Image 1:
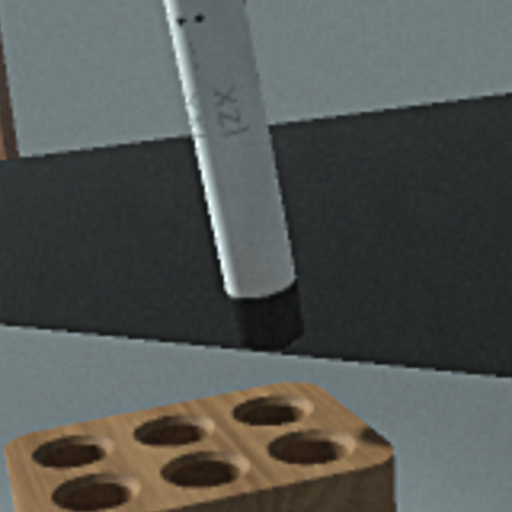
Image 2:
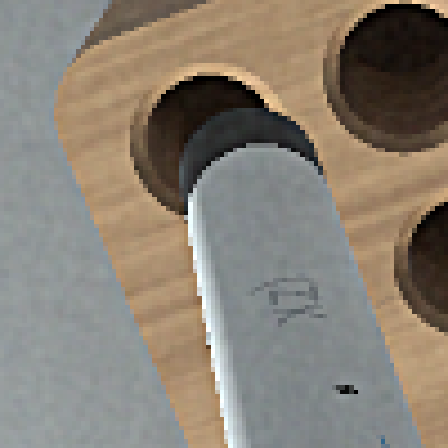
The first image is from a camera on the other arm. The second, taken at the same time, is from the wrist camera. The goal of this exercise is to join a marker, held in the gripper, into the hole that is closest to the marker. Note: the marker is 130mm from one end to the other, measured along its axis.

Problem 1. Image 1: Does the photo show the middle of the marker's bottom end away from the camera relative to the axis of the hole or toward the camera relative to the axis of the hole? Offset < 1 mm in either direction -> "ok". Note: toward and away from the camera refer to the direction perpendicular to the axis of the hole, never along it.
Toward

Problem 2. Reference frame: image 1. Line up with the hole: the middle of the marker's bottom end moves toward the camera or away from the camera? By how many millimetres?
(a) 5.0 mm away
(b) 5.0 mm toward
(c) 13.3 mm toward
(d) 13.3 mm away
a

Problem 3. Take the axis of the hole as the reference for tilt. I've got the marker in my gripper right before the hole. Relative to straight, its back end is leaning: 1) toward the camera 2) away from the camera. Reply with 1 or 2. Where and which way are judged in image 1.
1

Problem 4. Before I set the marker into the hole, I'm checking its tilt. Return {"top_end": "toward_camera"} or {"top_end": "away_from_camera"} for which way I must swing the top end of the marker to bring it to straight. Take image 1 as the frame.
{"top_end": "away_from_camera"}

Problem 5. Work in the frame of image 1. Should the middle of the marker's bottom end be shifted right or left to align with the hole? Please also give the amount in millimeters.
1.0 mm left

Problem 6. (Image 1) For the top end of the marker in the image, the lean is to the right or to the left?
left

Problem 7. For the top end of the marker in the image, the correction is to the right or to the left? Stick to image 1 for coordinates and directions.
right
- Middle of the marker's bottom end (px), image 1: (271, 338)
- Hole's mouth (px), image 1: (272, 410)
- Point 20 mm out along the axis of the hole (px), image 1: (265, 323)
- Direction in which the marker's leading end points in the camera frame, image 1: [0.26, 0.84, 0.47]
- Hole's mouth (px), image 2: (211, 143)
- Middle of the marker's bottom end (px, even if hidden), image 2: (248, 171)
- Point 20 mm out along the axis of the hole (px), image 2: (199, 186)
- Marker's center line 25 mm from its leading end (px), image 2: (273, 261)
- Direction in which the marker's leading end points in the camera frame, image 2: [-0.16, -0.44, 0.88]
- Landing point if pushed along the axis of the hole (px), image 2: (255, 132)
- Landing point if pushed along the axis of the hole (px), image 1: (277, 418)
